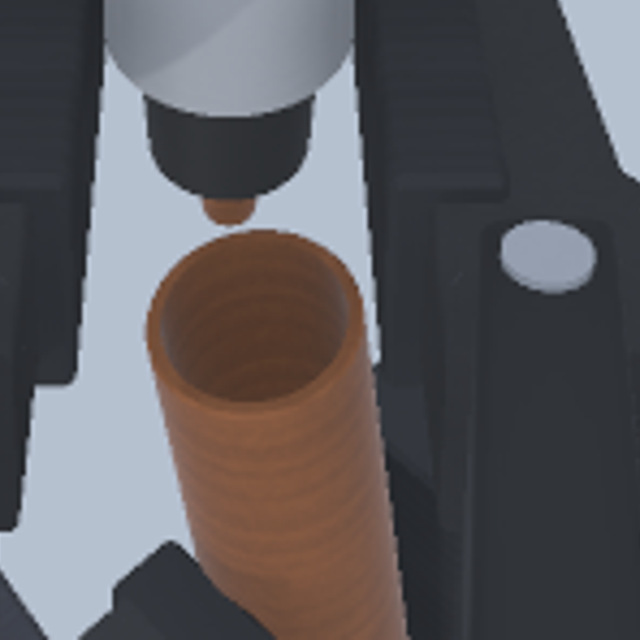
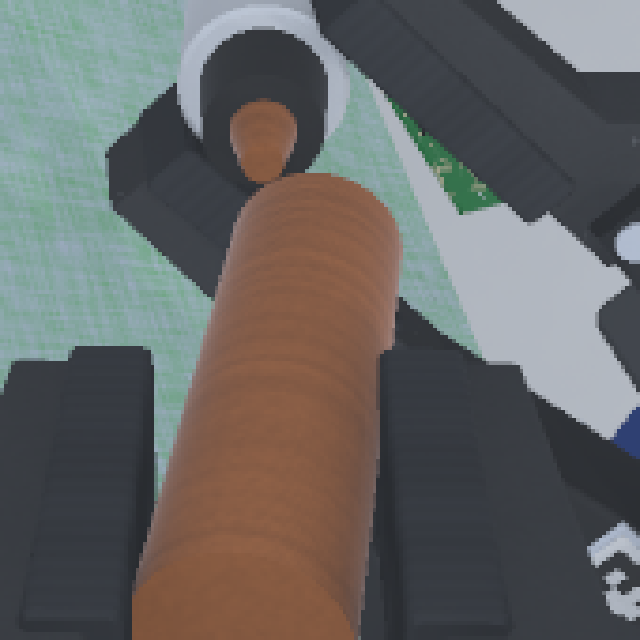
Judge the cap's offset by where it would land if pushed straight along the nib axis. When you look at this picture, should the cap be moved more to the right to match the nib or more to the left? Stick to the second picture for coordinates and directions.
left
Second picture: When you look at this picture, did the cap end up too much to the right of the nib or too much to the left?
right
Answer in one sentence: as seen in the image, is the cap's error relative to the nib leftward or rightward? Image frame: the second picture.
Its error is rightward.
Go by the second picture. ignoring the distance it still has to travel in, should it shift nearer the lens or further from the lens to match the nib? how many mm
nearer the lens, 7.7 mm
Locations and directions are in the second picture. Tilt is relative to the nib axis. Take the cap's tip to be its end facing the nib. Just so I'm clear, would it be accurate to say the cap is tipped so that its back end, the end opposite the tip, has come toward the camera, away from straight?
No
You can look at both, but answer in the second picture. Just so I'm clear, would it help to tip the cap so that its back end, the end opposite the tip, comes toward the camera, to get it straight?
Yes
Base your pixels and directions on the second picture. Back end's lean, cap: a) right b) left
b
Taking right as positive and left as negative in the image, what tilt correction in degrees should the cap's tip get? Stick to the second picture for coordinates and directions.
-7°
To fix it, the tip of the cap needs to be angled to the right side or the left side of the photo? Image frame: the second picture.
It needs to be angled to the left side.
